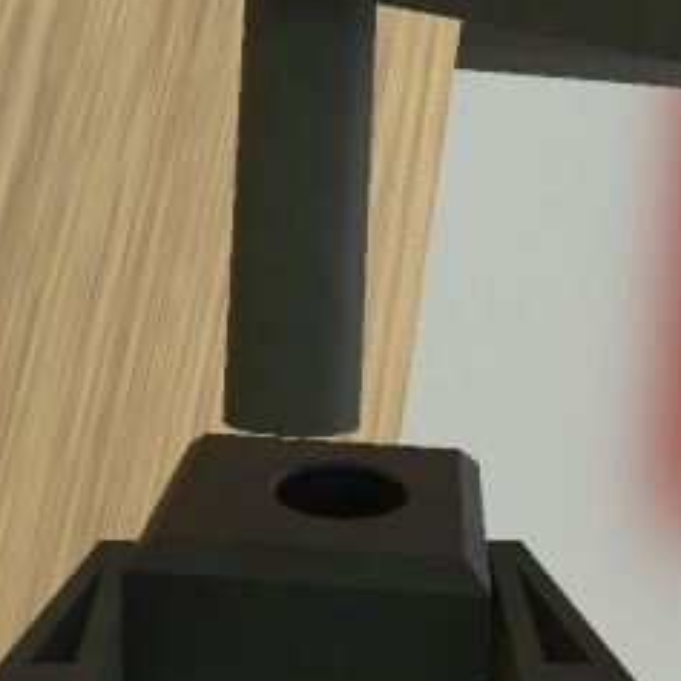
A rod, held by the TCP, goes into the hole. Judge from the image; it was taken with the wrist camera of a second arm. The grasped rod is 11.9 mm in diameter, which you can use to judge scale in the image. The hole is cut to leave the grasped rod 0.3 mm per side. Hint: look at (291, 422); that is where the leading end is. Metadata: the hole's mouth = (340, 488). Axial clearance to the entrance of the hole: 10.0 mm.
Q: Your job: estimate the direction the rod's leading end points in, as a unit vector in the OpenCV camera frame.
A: [-0.05, 0.99, -0.11]
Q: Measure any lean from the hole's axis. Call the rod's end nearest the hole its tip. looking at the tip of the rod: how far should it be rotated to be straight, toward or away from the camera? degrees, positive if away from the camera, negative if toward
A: +9°
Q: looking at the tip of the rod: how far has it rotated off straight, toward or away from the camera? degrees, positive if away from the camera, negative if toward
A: -9°
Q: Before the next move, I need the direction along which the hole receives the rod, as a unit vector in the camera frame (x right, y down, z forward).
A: [-0.03, 1.00, 0.05]
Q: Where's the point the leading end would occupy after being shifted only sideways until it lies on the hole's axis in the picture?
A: (343, 385)
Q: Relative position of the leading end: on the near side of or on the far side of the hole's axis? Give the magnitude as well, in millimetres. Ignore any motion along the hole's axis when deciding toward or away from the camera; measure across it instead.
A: Near side, 10.3 mm
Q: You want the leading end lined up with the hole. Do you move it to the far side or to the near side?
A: Far side
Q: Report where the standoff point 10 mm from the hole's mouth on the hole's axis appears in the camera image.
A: (343, 384)
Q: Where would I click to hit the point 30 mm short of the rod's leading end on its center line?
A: (307, 76)
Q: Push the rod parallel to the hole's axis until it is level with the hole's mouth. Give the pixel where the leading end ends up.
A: (288, 535)
